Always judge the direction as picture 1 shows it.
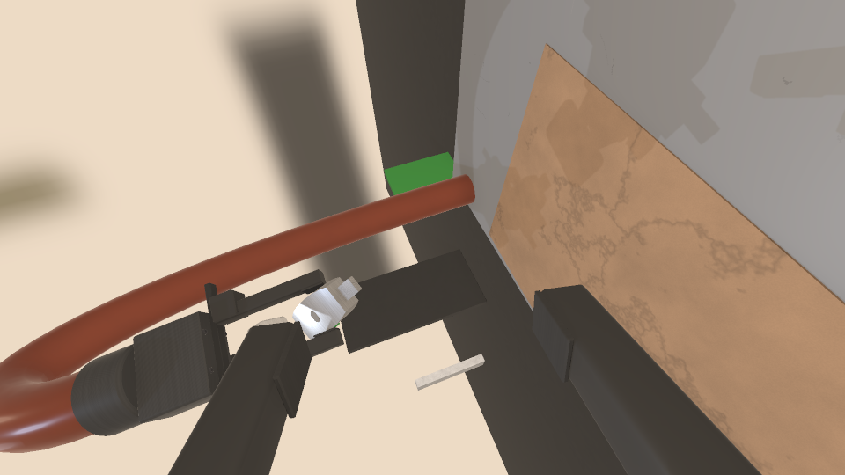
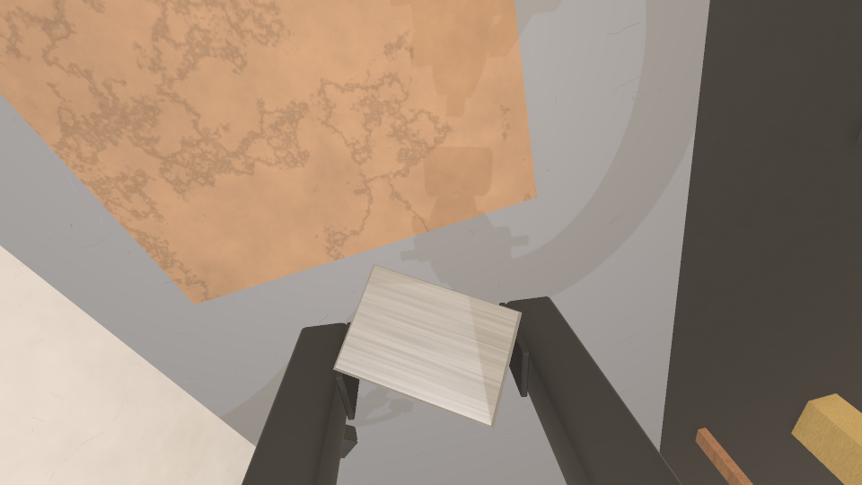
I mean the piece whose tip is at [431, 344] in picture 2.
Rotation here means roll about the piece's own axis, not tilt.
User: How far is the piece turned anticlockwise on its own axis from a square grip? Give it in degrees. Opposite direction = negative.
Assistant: 26
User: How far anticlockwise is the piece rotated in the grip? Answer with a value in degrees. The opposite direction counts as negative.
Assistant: 26
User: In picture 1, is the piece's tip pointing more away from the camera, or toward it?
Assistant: toward
